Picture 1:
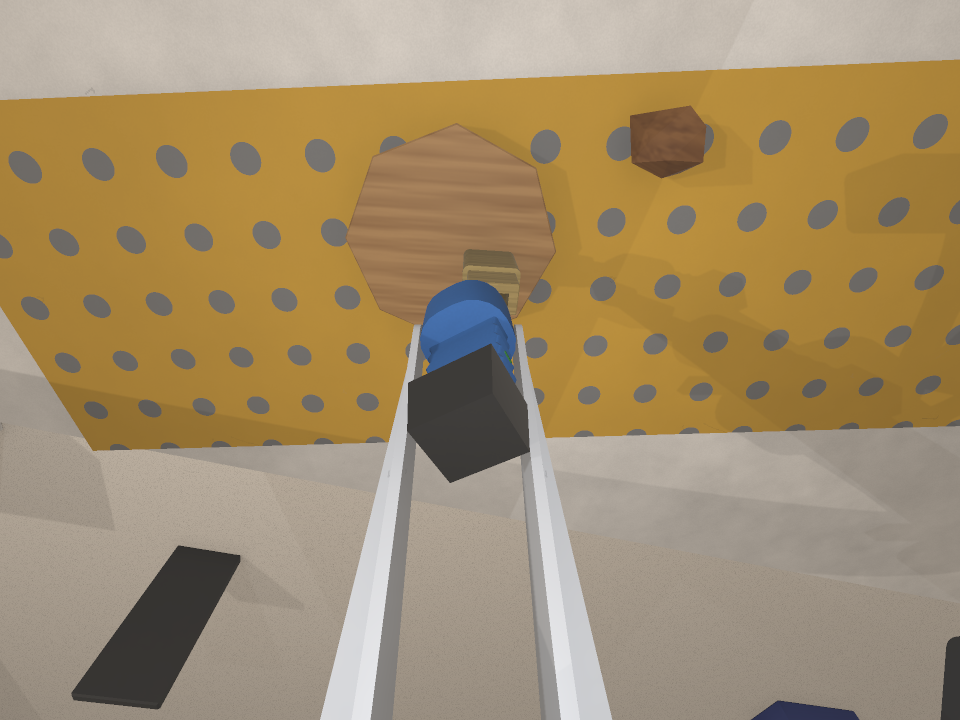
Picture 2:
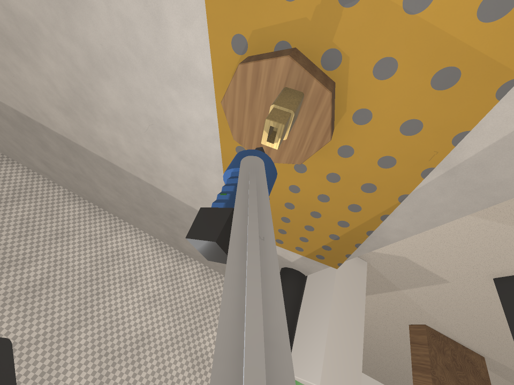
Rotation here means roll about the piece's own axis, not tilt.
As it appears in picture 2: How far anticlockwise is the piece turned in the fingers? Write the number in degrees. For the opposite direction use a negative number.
28
